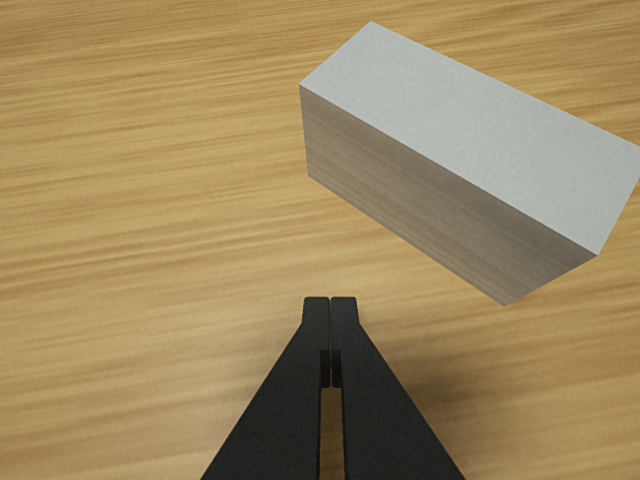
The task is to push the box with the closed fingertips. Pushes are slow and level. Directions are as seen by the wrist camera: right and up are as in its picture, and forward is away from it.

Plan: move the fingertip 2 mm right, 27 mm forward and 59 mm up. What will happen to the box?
It slides, and turns clockwise by about 20° (seen from above).

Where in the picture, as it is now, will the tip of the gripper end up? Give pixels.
(333, 145)

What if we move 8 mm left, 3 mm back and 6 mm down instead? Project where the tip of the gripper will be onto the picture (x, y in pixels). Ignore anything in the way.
(302, 338)
